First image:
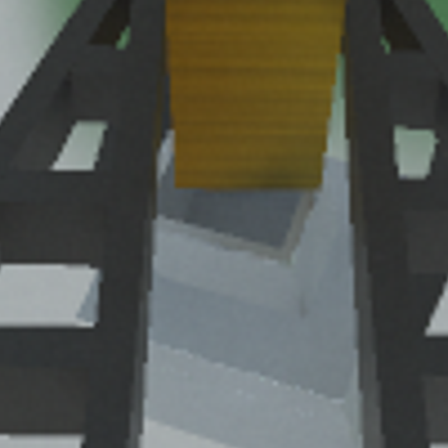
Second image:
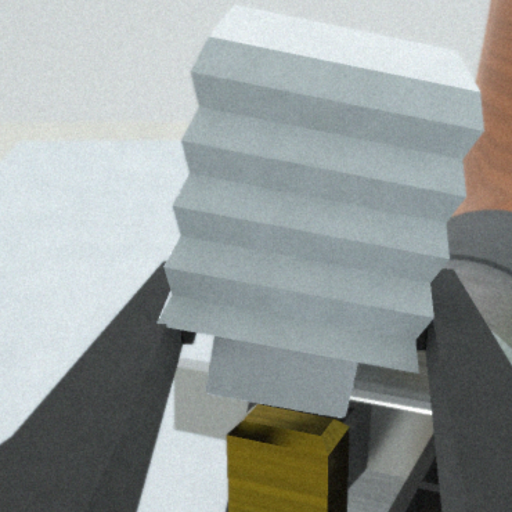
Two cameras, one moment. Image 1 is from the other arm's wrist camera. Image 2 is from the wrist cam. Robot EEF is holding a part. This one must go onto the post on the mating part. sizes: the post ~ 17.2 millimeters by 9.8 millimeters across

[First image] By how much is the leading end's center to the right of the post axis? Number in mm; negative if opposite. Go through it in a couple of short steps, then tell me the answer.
Leading end at [227, 192], post at [248, 161]
Gap along the axis ≈ 5.0 mm
Pushed straight on, it lands at [228, 173]
Its miss has a component of 19.9 px to the left
Scale that way ≈ 8.2 px/mm
Offset = 19.9 / 8.2 = 2.4 mm
Final answer: -2.4
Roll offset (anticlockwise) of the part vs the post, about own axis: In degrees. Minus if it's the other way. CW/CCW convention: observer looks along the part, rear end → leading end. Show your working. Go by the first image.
Across its leading end, its midline runs from [149, 172] to [310, 214]
Matched to the post, that would run from [142, 198] to [314, 186]
So it's rolled about 20° anticlockwise
Final answer: 20
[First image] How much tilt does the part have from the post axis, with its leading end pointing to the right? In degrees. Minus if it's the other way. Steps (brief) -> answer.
Leading end at [227, 192]
50 mm back along its center line: [284, 353]
If it were straight, that would be at [226, 344]
The difference has a component of 58.0 px to the right
At about 6.45 px/mm, that's 58.0 / 6.45 = 9.0 mm
Its rear end leans asin(9.0 / 50) = 10° that way, so its leading end points to the left
Final answer: -10
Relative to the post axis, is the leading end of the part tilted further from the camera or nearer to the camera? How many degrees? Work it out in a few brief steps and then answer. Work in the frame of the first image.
Leading end at [227, 192]
50 mm back along its center line: [284, 353]
If it were straight, that would be at [226, 344]
The difference has a component of 9.4 px nearer to the camera
At about 6.41 px/mm, that's 9.4 / 6.41 = 1.5 mm
Its rear end leans asin(1.5 / 50) = 2° that way, so its leading end points further from the camera
Final answer: 2° further
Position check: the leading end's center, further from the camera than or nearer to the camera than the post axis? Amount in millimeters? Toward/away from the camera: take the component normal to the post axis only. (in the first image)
1.7 mm nearer
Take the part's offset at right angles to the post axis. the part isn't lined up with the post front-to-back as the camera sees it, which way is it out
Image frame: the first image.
forward, toward the camera
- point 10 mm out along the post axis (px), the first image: [246, 199]
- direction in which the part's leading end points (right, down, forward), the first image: [-0.18, -0.66, -0.73]
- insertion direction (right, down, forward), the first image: [0.00, -0.65, -0.76]
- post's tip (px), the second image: [288, 419]
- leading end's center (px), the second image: [278, 384]
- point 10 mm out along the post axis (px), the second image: [288, 362]
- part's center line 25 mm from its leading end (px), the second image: [307, 238]
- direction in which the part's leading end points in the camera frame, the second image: [-0.19, 0.89, 0.42]
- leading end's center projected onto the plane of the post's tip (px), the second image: [278, 412]
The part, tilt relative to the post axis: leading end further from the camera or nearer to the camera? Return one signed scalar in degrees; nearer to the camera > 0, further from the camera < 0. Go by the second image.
-2
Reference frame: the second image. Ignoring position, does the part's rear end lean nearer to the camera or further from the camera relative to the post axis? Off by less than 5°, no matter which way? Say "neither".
neither
